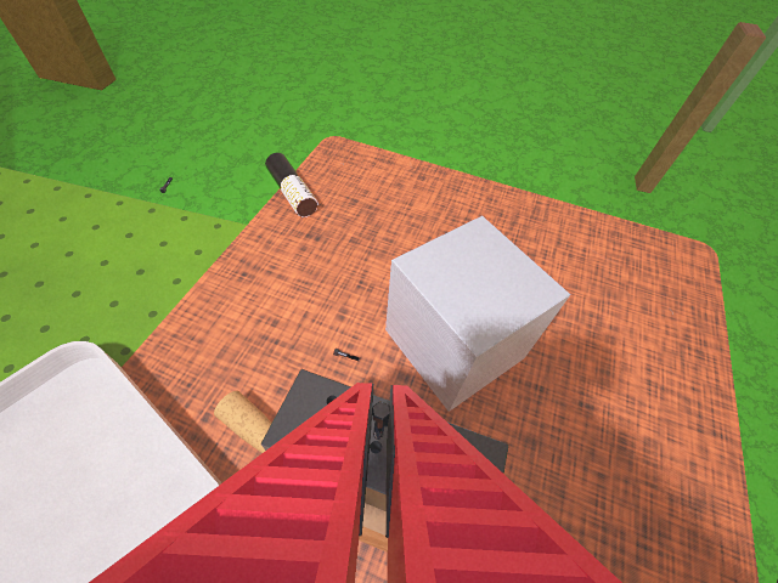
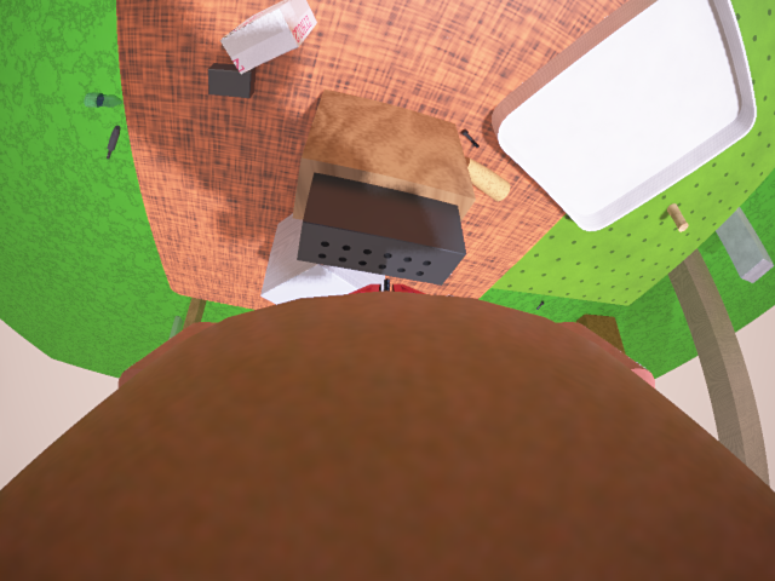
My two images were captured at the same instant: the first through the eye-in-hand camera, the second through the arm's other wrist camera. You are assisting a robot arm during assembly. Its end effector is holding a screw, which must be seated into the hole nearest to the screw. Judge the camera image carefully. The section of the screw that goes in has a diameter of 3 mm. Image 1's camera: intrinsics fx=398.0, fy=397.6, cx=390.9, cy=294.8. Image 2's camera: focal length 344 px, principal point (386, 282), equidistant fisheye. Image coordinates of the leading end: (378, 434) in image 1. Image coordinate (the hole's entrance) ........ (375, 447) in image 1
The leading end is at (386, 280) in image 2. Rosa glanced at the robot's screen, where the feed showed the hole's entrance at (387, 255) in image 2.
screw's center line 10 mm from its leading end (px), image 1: (379, 422)
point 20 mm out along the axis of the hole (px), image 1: (377, 428)
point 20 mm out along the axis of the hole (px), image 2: (387, 291)
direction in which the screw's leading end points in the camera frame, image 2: [0.01, -0.87, 0.50]
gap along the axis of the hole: 13.8 mm
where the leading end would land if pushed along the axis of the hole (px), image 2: (387, 255)
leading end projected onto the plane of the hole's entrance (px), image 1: (377, 447)

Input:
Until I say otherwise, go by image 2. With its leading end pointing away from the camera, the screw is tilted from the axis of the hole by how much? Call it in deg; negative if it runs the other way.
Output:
-4
